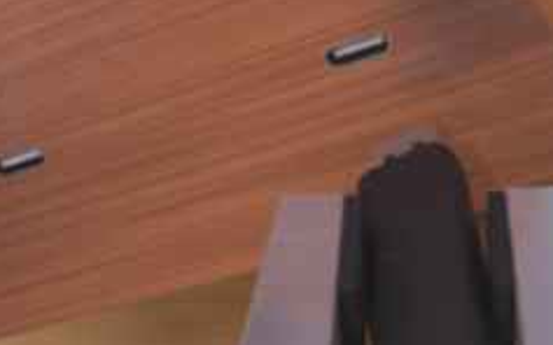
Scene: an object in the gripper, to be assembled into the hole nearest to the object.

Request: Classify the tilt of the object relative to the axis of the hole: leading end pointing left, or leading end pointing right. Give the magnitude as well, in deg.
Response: 13° left

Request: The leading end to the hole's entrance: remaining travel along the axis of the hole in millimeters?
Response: 5 mm

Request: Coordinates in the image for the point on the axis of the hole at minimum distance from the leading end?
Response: (347,81)

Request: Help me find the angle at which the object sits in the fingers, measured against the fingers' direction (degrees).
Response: 7

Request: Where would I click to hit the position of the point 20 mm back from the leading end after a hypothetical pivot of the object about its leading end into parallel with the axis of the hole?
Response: (373,275)

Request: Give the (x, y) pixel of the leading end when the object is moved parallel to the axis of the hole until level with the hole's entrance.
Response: (413,109)

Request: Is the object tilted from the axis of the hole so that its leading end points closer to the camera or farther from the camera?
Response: farther

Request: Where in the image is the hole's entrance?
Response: (356,51)

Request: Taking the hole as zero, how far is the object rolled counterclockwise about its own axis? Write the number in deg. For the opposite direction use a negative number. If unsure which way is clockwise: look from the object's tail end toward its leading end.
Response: -2

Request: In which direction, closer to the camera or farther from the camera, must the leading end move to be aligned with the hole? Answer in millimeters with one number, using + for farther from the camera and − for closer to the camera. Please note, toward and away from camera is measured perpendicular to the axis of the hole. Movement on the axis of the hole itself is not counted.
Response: -7

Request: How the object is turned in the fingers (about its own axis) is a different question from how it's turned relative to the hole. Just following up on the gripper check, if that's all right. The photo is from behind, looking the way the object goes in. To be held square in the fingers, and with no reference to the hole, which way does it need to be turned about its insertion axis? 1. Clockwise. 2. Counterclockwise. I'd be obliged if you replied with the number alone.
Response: 1

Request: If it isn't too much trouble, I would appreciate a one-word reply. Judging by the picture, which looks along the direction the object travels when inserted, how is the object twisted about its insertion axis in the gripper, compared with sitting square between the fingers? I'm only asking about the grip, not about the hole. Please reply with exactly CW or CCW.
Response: CCW

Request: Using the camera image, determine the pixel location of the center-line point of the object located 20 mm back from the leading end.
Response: (423,259)

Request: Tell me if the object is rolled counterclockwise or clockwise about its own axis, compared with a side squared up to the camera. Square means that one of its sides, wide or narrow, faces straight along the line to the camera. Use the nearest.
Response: counterclockwise
